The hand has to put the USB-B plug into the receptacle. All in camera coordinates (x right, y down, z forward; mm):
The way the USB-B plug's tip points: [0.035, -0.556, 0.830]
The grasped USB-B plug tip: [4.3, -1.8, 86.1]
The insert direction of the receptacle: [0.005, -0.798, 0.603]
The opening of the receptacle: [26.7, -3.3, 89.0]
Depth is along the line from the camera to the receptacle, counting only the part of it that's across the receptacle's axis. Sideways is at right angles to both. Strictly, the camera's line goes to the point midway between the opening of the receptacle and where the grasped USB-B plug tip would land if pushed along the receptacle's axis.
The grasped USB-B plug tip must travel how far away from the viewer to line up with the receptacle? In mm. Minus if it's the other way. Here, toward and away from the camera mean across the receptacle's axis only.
+6.2

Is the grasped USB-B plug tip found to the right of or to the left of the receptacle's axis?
left

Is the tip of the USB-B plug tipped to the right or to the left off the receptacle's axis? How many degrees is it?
left, 2°

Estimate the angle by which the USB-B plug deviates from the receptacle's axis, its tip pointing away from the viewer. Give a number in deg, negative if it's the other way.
+19
